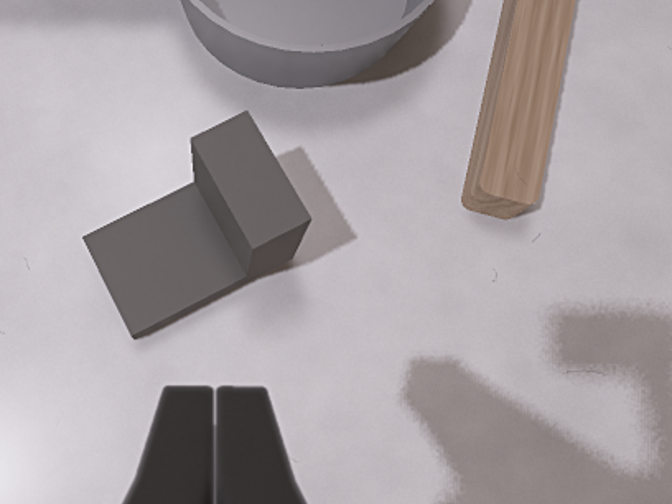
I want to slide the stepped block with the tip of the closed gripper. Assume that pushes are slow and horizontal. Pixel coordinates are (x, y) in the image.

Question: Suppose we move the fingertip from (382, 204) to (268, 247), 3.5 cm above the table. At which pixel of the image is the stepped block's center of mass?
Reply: (216, 224)

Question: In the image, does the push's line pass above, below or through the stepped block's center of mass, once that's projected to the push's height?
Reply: Below it

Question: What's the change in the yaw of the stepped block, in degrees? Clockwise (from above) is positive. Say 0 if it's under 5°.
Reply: 25
